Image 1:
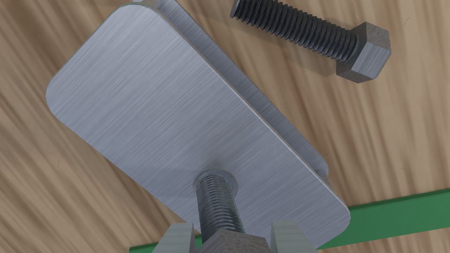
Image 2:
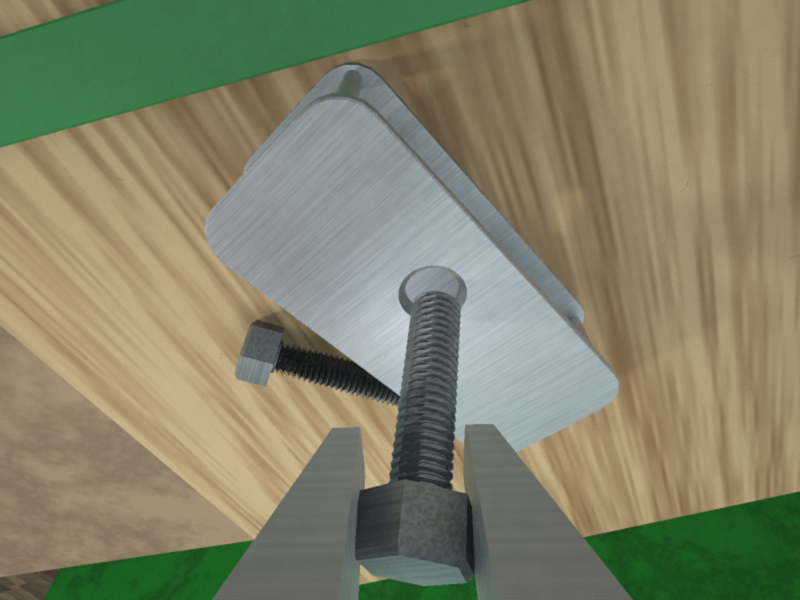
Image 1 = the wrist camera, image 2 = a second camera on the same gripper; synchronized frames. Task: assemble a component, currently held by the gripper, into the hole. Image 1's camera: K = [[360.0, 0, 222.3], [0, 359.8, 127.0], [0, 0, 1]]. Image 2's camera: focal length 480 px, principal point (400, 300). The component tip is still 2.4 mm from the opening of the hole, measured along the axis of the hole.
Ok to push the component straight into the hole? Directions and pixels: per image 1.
Not yet. Tilt the component's tail end 6° left and 13° to the far side, pivoting on its leading end. Shift the component 0.9 mm right and 1.7 mm to the far side. Then slide it straight in.
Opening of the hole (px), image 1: (215, 187)
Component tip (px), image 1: (212, 188)
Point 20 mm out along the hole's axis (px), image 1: (213, 226)
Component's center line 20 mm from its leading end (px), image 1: (218, 214)
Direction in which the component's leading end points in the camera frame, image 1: [-0.12, -0.24, 0.96]
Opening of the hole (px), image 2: (432, 294)
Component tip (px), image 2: (436, 306)
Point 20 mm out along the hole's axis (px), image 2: (438, 349)
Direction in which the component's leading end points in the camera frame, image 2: [0.12, -0.74, 0.66]
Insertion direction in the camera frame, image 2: [0.00, -0.58, 0.81]
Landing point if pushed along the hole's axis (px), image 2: (435, 300)
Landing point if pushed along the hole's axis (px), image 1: (212, 184)
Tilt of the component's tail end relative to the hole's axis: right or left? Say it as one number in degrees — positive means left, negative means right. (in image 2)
8
